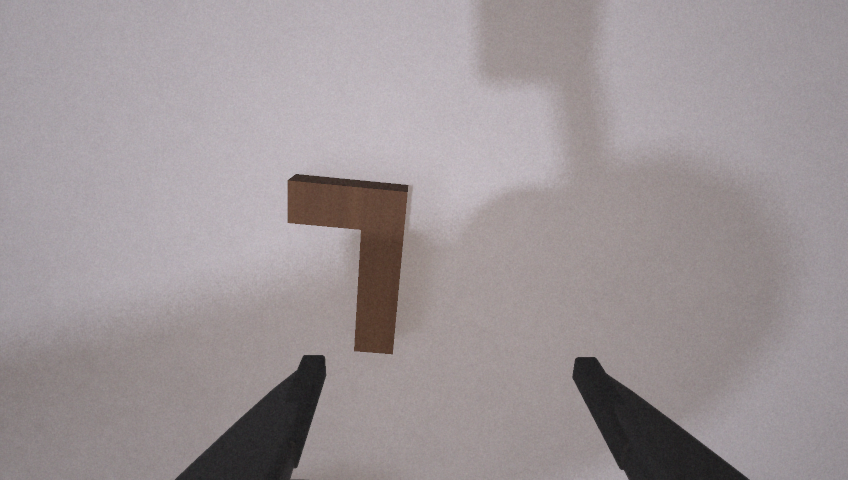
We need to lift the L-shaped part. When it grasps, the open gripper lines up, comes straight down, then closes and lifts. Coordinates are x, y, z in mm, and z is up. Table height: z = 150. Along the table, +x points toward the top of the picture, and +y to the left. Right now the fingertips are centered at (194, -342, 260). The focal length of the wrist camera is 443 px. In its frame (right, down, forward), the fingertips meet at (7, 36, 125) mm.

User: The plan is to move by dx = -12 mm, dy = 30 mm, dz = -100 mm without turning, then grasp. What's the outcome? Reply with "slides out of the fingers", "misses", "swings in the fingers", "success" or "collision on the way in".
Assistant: success

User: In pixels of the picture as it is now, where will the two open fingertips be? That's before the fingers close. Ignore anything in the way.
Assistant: (306, 266) and (445, 267)

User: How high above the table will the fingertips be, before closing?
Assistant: 10 mm
